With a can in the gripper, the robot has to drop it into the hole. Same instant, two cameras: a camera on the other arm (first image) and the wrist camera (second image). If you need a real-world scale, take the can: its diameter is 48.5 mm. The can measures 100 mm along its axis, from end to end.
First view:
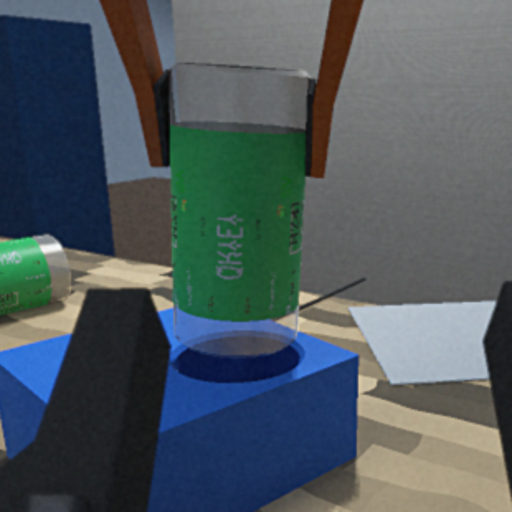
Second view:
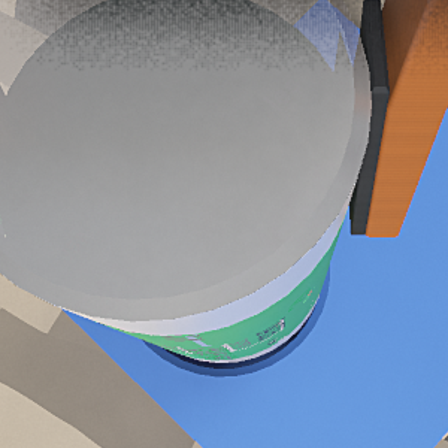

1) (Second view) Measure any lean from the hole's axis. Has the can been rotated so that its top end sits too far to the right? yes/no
no
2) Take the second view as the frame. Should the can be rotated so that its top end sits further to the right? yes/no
yes
